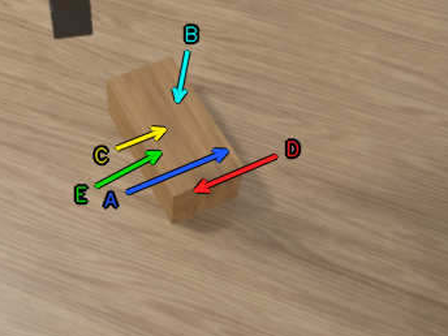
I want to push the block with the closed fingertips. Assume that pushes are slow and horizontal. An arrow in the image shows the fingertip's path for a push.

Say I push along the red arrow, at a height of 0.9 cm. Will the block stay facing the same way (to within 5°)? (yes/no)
no

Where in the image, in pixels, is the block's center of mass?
[171, 137]

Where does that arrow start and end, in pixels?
From [275, 156] to [196, 189]
